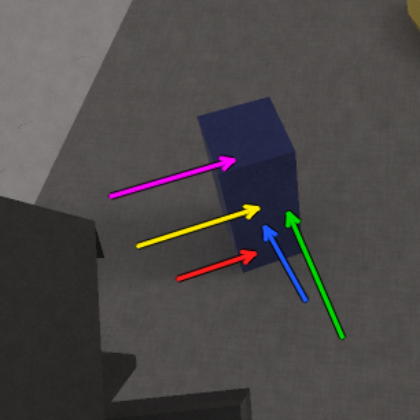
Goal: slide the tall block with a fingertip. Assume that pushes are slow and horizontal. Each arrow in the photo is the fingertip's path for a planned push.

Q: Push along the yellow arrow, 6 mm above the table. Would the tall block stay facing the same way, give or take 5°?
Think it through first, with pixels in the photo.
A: The push goes from [138, 246] to [257, 208].
In the photo, it goes mostly right.
The center of mass is at [255, 191]. Projected to the push's height, it's at [261, 230].
The push's line passes above the center of mass.
Pushing right, above the center of mass, turns it clockwise.
Answer: No
